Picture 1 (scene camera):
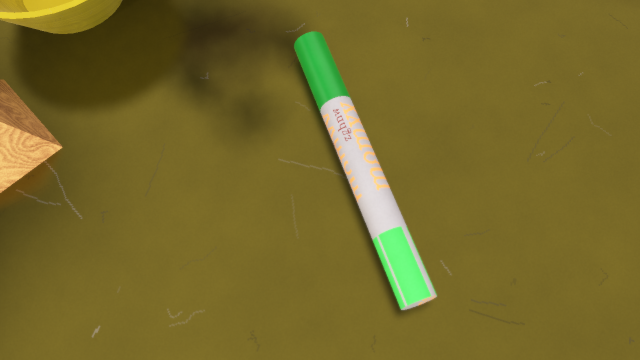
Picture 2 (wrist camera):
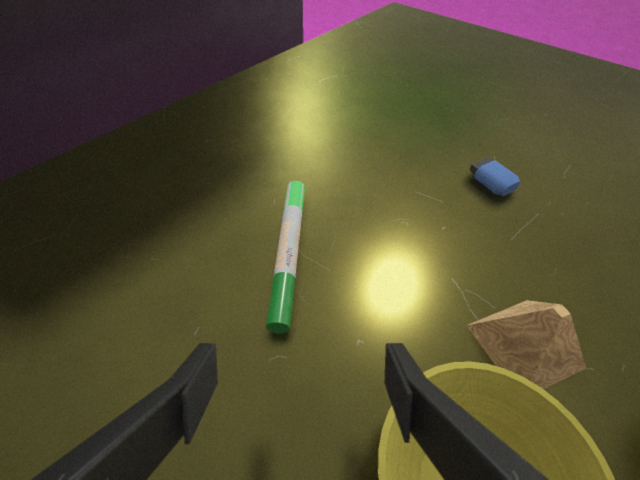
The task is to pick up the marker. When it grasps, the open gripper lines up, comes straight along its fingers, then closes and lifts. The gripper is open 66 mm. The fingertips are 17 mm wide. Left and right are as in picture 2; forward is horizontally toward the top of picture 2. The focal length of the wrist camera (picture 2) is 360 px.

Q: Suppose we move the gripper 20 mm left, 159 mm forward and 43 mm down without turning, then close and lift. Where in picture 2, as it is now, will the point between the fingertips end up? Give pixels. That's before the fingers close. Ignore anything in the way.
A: (284, 180)

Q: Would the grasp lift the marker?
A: No

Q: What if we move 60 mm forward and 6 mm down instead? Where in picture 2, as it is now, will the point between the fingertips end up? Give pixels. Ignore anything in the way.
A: (305, 253)

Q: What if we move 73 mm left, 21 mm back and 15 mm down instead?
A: (113, 430)
